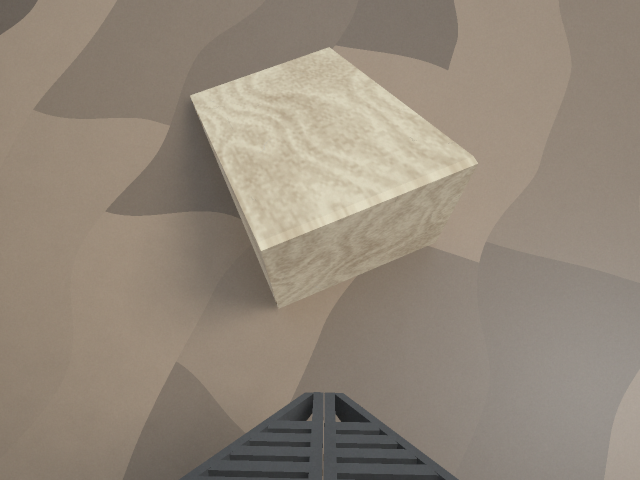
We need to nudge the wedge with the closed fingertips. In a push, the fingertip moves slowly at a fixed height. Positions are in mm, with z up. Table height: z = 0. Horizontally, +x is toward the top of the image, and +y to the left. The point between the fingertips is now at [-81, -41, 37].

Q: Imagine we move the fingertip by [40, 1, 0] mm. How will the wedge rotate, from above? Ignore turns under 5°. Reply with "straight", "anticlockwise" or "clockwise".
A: straight

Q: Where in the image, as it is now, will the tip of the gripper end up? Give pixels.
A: [320, 213]

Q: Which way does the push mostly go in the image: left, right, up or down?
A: up
